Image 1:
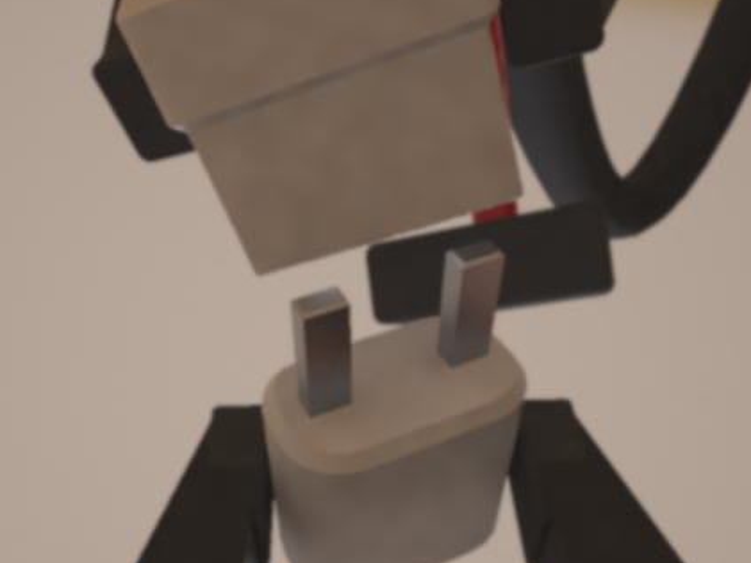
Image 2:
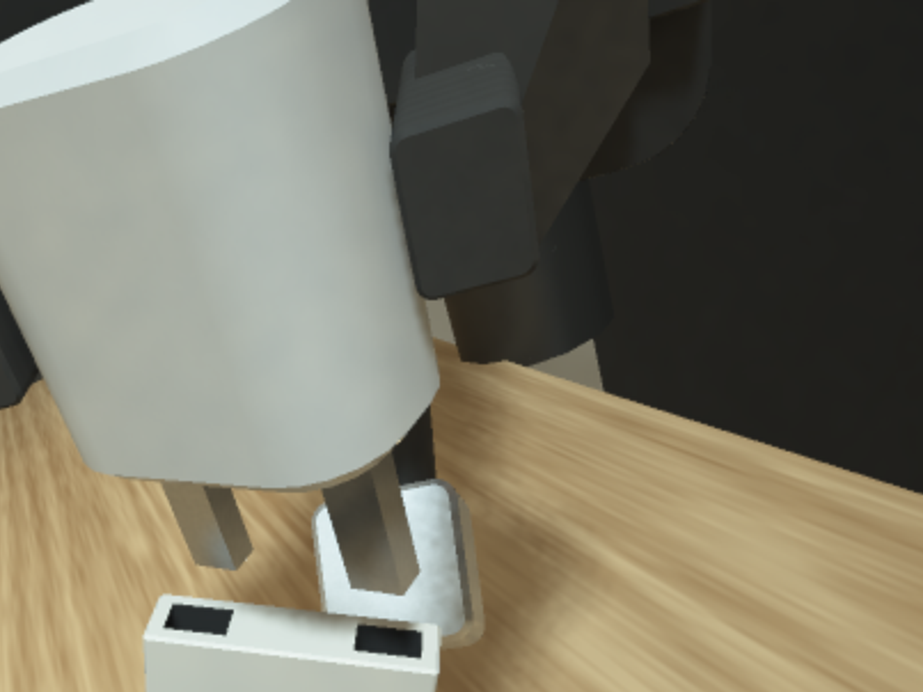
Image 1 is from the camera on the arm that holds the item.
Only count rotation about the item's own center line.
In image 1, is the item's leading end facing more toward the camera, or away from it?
Toward
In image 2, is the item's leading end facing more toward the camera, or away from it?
Away
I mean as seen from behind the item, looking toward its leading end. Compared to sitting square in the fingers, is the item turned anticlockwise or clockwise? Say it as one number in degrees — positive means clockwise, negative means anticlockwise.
24.3
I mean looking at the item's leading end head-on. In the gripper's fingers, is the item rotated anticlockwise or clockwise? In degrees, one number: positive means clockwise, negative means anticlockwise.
-24.3
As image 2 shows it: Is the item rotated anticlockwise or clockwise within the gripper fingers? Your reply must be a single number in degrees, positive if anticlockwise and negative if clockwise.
-24.3
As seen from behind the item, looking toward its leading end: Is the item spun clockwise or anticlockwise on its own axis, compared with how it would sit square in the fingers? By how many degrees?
Clockwise, 24.3 degrees
